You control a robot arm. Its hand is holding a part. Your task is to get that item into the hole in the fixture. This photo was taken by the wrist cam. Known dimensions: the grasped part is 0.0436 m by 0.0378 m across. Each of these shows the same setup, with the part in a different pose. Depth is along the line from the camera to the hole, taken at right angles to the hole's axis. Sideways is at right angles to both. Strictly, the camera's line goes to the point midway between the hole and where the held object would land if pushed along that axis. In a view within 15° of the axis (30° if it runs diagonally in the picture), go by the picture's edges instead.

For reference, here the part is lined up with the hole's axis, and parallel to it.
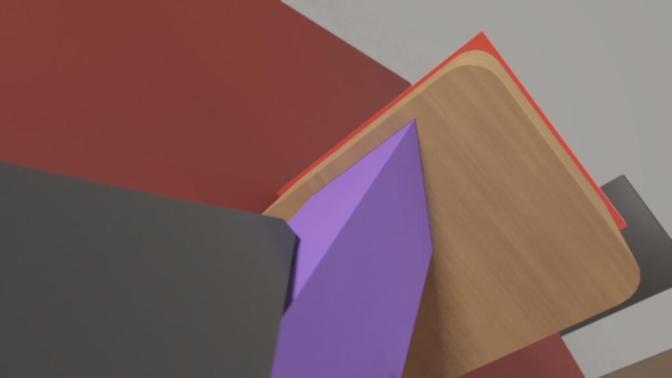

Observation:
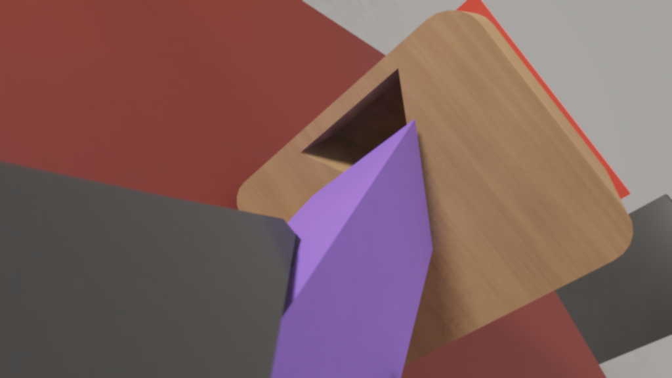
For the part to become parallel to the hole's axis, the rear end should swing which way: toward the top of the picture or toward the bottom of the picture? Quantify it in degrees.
2° up

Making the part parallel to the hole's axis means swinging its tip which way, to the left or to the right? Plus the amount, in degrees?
4° right

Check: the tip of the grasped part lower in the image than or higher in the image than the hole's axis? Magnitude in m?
0.0141 m lower
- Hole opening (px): (370, 144)
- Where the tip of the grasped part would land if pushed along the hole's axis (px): (386, 187)

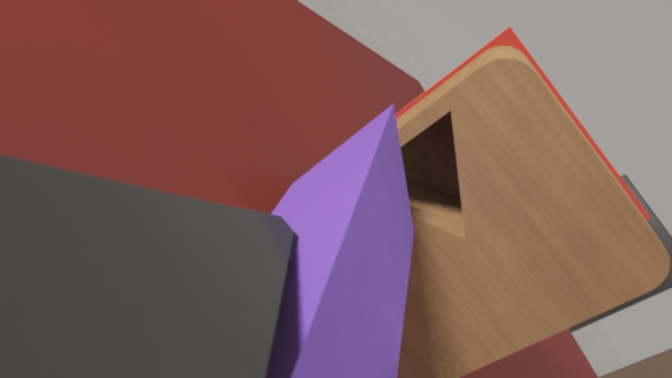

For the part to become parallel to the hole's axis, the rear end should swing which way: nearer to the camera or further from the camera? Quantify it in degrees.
1° nearer

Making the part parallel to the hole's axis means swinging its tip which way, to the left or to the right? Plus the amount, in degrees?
6° right
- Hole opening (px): (419, 180)
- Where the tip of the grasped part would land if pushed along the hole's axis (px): (371, 167)

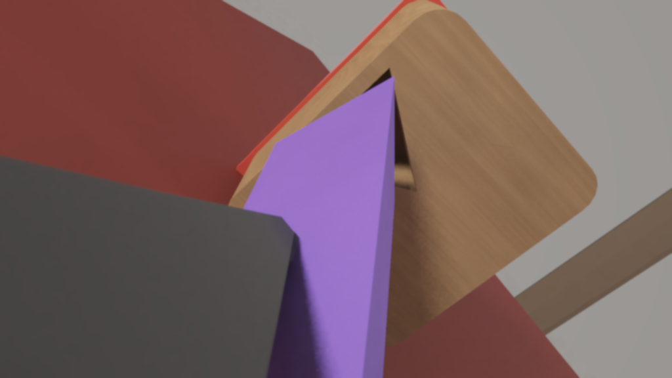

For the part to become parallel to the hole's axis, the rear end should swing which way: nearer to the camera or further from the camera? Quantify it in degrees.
9° nearer

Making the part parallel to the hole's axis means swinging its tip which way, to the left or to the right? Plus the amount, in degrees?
6° left

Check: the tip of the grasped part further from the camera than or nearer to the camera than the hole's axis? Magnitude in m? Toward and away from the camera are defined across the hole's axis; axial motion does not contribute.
0.0029 m nearer
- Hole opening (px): (366, 142)
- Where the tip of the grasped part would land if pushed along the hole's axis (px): (354, 134)

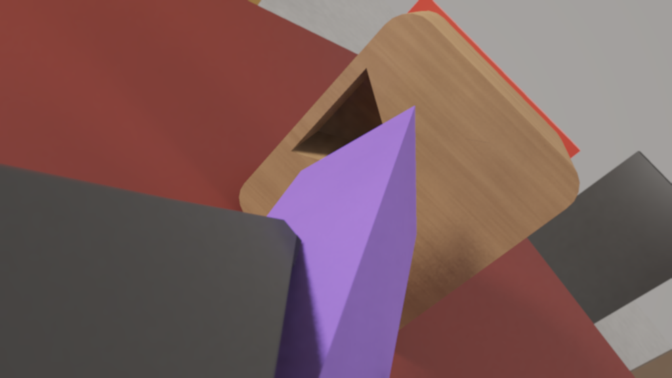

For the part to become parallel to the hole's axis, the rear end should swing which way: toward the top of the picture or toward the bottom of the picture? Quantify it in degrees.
5° up

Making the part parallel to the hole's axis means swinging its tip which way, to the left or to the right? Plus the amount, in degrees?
3° right

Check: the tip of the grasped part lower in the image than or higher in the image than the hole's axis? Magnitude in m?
0.0047 m lower
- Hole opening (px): (351, 135)
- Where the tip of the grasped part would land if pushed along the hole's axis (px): (390, 151)
